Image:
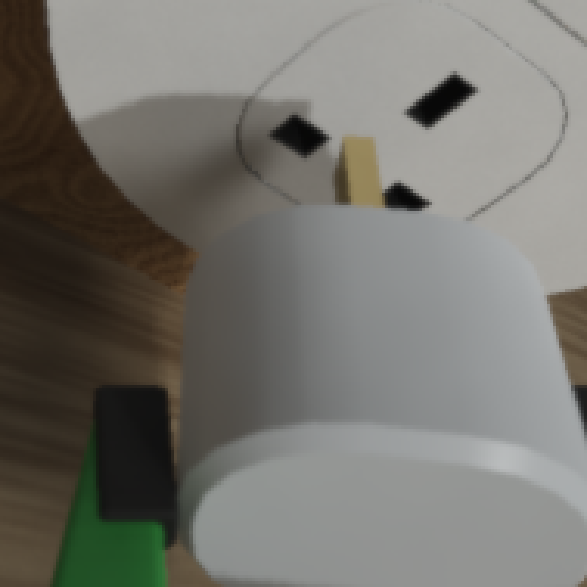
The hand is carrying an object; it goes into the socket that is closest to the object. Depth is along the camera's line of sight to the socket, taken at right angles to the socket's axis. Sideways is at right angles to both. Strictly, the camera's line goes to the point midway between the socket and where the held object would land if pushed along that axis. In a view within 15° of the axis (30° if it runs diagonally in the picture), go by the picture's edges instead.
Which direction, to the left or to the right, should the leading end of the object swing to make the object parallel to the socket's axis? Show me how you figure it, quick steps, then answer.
Leading end at (344,194)
30 mm back along its center line: (365,381)
If it were straight, that would be at (400,380)
The difference has a component of 32.7 px to the left
At about 8.77 px/mm, that's 32.7 / 8.77 = 3.7 mm
Its rear end leans asin(3.7 / 30) = 7° that way, so its leading end points to the right
=> Left
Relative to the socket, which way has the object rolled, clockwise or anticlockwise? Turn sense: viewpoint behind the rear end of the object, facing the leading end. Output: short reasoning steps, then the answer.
Across its leading end, its midline runs from (241,185) to (449,204)
Matched to the socket, that would run from (270,141) to (414,244)
So it's rolled about 38° anticlockwise
=> Anticlockwise
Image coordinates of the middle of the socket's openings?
(400,132)
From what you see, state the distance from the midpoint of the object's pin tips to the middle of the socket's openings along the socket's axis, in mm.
10.4
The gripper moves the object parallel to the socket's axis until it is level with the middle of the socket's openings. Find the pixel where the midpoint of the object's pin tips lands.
(328,143)
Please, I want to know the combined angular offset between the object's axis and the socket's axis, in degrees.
7
